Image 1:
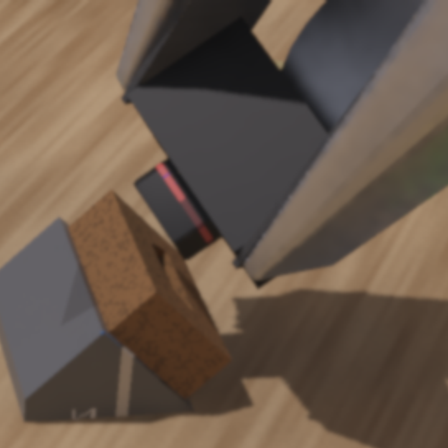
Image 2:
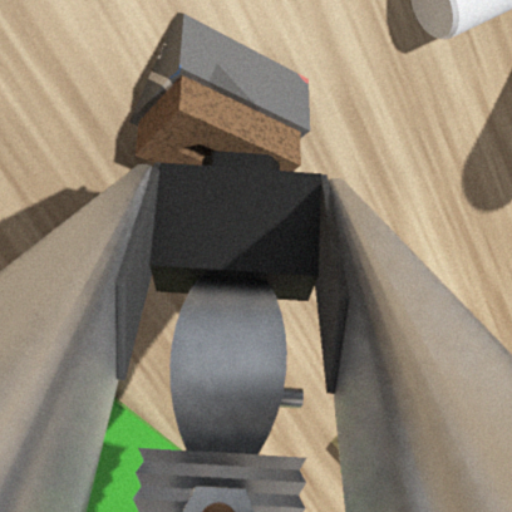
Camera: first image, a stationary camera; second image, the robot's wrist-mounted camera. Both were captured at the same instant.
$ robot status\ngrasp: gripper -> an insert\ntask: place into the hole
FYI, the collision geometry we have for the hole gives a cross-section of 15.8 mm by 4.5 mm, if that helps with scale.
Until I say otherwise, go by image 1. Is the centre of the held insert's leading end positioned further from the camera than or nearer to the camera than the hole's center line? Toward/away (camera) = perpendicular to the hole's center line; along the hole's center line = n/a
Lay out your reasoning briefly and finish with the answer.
Image 1: leading end at (155, 218), hole at (170, 272)
Image 2: leading end at (241, 156), hole at (218, 160)
Let g be the gap along the axis, d the offset away from image 1's camera, and s the offset downward in image 1
s ≈ -6.9 mm
In image 1 it looks 3.3 mm out along the axis: 0.98 g + 0.19 d = 3.3
In image 2 it looks 4.2 mm across the axis (right is positive): 0.44 d - 0.9 s = 4.2
Solving: g = 4.3 mm, d = -4.6 mm
Answer: nearer

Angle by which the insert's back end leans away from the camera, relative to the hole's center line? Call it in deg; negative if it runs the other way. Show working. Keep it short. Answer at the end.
If it were straight, the insert would be seen about 80° from end-on
It's seen about 89° from end-on
Its back end leans 89 - 80 = 9° further from the camera, so its leading end points nearer to the camera
Answer: 9

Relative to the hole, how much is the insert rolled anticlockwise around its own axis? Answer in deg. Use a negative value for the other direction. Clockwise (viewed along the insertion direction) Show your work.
Across its leading end, its midline runs from (131, 182) to (180, 255)
Matched to the hole, that would run from (141, 197) to (170, 240)
So it's rolled about 33° anticlockwise
Answer: 33

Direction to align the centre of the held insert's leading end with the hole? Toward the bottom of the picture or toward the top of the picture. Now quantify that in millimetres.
6.9 mm down

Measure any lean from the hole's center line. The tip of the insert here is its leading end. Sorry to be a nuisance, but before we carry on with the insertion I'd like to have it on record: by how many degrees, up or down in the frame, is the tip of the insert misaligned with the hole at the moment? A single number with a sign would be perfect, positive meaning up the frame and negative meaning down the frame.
+6°

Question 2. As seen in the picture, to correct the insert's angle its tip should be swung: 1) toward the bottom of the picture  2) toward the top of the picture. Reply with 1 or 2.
1
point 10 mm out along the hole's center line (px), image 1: (224, 226)
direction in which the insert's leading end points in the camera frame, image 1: [-0.83, 0.56, 0.06]
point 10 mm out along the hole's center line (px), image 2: (216, 202)
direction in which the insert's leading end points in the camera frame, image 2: [0.05, -0.93, 0.36]
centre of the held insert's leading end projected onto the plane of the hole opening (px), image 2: (242, 138)
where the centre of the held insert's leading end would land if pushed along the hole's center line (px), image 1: (132, 238)

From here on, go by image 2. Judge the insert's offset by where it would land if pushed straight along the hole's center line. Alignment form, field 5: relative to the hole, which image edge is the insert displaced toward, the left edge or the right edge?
Right edge
